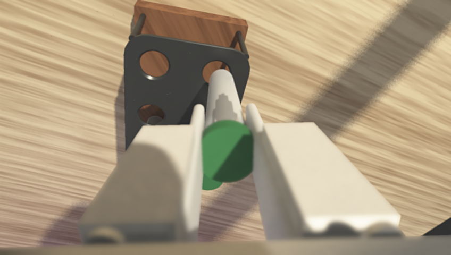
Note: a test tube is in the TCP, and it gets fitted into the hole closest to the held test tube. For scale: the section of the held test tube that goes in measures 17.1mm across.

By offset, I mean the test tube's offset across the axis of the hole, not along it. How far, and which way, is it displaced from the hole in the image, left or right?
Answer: 3.2 mm right

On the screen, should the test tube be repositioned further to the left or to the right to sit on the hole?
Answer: It should be repositioned further to the left.

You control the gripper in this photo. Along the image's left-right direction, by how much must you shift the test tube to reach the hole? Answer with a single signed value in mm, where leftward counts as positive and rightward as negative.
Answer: +3.2 mm

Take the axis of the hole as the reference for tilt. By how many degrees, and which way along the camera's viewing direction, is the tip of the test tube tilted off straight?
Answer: 17° away from the camera

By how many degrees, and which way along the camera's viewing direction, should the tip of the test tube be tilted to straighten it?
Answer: 17° toward the camera

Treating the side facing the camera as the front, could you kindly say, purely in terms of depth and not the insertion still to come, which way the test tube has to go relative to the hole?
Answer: Toward the back

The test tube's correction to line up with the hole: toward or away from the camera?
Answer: Away
